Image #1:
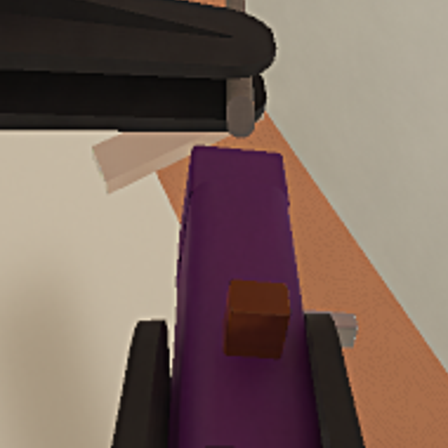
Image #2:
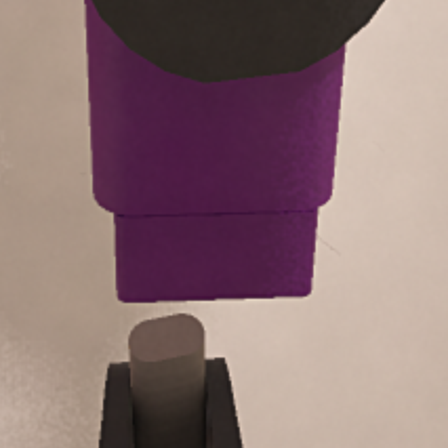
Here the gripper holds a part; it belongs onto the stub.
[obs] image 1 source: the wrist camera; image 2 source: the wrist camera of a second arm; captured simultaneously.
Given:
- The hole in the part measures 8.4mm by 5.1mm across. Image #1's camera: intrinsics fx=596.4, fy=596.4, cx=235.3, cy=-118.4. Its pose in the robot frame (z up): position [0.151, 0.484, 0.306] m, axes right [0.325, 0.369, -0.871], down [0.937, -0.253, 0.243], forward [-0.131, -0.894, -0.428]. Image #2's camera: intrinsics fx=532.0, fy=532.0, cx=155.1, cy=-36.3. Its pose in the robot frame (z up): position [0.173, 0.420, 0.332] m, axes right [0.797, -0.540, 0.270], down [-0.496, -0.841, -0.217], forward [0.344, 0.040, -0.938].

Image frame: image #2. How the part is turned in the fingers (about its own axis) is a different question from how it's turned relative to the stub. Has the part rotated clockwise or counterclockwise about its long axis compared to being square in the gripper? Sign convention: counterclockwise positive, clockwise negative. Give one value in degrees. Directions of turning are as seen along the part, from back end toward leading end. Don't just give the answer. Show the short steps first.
Across its leading end, its midline runs from (118, 245) to (292, 240)
Square in the fingers, that would run from (119, 256) to (287, 230)
So it's rolled about 9° clockwise
Final answer: -9

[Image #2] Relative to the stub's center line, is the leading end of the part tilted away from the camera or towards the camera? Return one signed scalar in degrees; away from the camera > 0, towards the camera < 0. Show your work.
Leading end at (205, 242)
10 mm back along its center line: (207, 146)
If it were straight, that would be at (205, 147)
The difference has a component of 0.8 px away from the camera
At about 6.95 px/mm, that's 0.8 / 6.95 = 0.1 mm
Its back end leans asin(0.1 / 10) = 1° that way, so its leading end points towards the camera
Final answer: -1

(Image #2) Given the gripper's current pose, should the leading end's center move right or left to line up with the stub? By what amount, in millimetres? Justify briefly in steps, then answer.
Leading end at (205, 242), stub at (166, 336)
Gap along the axis ≈ 12.5 mm
Pushed straight on, it lands at (206, 347)
Its miss has a component of 39.4 px right
Scale that way ≈ 10.13 px/mm
Offset = 39.4 / 10.13 = 3.9 mm
Final answer: Left, 3.9 mm

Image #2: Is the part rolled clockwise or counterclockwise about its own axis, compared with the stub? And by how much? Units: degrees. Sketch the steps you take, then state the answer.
Across its leading end, its midline runs from (118, 245) to (292, 240)
Matched to the stub, that would run from (119, 256) to (287, 230)
So it's rolled about 9° clockwise
Final answer: Clockwise, 9°

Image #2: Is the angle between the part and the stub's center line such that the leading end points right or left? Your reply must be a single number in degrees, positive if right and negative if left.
-1

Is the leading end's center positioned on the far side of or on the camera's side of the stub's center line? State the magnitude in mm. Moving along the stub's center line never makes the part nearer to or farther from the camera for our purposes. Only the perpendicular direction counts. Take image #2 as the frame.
Camera's side, 1.1 mm

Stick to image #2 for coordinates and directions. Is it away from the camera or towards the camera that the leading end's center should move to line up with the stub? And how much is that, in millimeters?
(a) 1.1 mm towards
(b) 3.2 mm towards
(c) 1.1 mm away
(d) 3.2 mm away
c

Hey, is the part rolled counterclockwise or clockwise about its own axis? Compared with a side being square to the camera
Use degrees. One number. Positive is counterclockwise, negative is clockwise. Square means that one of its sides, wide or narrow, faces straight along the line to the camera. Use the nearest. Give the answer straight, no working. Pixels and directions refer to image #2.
+8
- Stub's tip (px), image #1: (240, 117)
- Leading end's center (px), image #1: (230, 194)
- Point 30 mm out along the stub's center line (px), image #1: (249, 286)
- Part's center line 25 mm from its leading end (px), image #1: (235, 387)
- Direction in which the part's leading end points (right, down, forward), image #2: [0.01, 0.97, 0.26]
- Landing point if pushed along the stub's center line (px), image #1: (228, 136)

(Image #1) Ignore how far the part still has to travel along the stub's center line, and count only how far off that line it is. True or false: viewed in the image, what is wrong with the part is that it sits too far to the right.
False

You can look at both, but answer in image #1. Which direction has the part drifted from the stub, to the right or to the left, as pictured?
It has drifted to the left.
